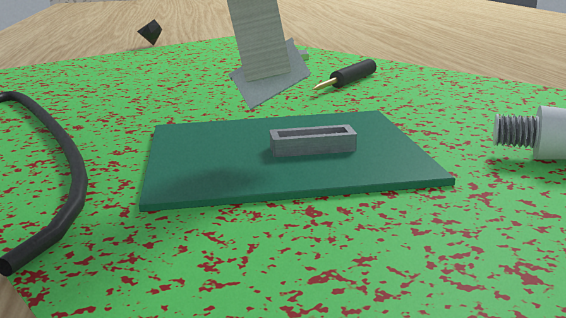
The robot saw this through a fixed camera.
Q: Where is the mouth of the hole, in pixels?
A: (312, 131)

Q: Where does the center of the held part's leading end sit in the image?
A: (280, 92)

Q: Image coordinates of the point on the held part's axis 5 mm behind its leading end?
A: (275, 83)

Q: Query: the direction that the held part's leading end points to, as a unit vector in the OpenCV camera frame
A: [0.50, 0.86, 0.03]

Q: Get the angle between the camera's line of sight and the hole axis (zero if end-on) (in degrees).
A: 71.9°

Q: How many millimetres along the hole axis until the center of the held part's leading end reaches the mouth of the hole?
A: 20.2 mm

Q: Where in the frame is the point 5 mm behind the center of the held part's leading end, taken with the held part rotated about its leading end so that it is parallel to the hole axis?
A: (280, 82)

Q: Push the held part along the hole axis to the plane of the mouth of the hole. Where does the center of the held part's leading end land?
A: (281, 132)

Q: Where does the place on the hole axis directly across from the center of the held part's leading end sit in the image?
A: (312, 91)

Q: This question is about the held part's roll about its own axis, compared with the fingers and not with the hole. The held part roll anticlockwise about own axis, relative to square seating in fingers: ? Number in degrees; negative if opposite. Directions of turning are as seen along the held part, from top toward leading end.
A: 7.1

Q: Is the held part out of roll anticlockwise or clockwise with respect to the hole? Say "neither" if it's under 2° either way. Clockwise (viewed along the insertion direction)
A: neither

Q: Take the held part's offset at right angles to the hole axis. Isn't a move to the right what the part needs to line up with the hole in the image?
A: Yes

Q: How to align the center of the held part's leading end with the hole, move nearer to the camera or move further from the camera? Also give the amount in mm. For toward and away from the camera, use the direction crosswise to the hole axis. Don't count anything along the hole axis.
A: Further, 0.5 mm

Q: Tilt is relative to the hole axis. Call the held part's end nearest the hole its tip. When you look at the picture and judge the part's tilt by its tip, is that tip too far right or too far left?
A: The tip is too far right.

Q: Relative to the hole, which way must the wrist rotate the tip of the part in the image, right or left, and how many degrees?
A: Left, 29.2 degrees

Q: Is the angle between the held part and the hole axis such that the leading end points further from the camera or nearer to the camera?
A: Nearer
